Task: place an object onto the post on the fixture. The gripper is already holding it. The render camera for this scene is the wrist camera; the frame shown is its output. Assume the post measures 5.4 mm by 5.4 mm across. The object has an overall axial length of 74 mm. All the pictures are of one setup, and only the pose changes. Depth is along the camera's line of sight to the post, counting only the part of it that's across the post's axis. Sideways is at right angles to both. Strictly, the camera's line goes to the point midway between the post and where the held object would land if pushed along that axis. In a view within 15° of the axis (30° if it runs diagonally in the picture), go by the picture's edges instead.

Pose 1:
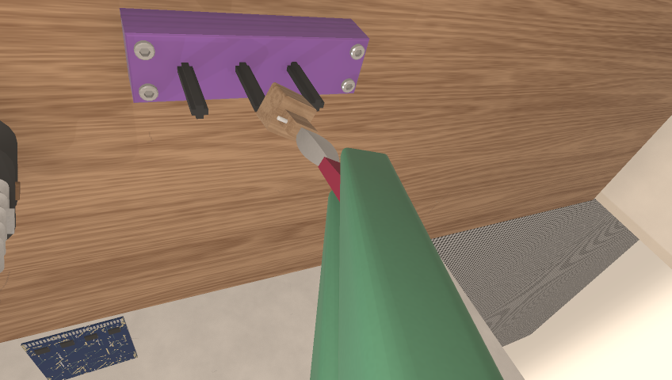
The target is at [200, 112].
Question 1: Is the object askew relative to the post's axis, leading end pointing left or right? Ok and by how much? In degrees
Left, 5°
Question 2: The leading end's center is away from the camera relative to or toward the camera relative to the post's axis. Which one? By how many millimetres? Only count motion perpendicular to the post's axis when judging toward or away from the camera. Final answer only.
Away, 7.0 mm
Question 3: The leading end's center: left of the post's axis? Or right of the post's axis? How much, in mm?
Right, 25.8 mm
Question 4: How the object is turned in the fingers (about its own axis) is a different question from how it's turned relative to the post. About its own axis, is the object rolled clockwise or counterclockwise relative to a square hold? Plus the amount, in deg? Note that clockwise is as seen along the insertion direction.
Clockwise, 27°
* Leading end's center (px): [279, 105]

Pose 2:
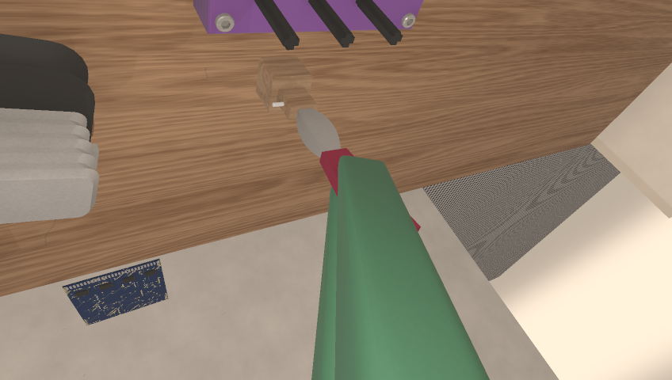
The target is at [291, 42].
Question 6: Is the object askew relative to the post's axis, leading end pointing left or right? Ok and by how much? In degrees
Left, 3°
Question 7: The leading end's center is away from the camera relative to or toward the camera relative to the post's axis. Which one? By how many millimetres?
Away, 3.2 mm
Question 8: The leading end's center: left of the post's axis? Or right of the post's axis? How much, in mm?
Left, 9.9 mm
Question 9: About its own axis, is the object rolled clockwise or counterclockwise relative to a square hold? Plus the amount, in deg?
0°
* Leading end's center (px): [276, 74]

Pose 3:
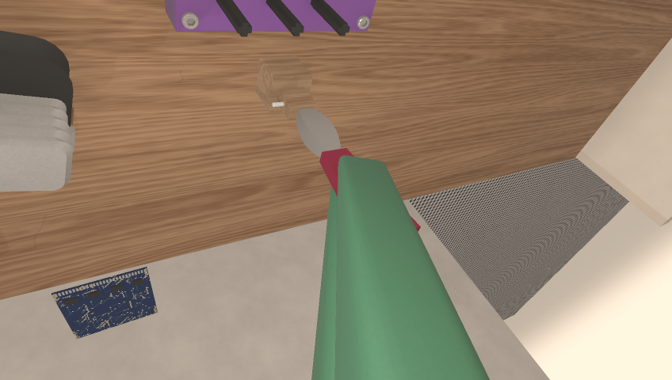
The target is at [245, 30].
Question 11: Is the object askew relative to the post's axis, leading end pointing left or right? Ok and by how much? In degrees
0°
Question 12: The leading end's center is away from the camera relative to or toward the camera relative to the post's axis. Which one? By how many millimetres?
0.0 mm
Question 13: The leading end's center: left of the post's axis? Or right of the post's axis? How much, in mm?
0.0 mm
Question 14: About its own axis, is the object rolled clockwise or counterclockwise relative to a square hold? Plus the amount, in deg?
0°
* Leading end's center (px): [276, 74]

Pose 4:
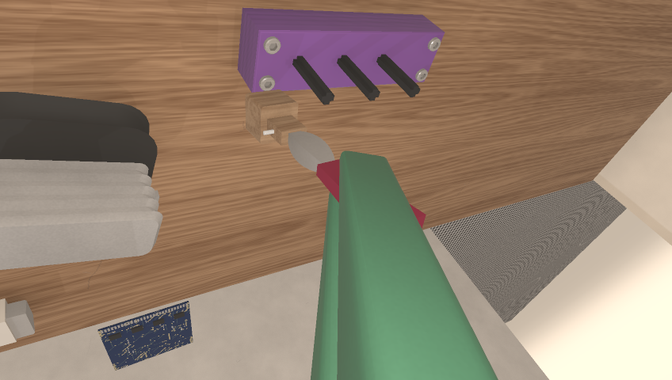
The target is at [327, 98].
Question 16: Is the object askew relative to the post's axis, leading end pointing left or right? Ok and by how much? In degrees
Left, 11°
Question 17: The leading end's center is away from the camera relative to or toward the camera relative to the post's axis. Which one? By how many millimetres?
Toward, 17.6 mm
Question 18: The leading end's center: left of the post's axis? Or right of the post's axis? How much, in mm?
Left, 21.5 mm
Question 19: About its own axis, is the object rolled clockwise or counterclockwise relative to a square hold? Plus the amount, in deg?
0°
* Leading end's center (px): [263, 109]

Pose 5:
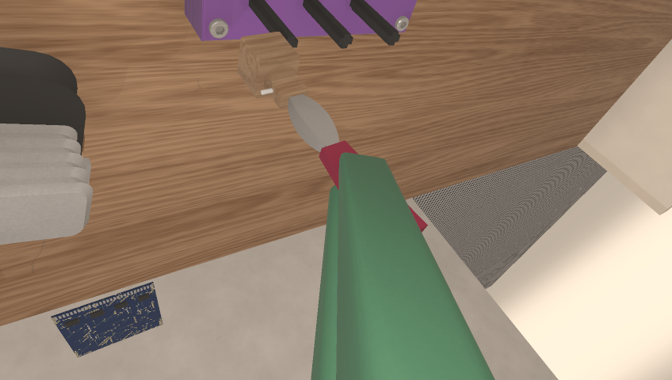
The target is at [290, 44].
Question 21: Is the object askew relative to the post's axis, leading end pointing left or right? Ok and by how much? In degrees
Left, 1°
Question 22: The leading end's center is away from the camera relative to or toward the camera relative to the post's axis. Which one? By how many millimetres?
Toward, 6.8 mm
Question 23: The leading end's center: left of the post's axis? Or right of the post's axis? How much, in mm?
Left, 9.4 mm
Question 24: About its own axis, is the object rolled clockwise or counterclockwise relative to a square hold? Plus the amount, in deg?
Counterclockwise, 3°
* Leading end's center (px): [258, 52]
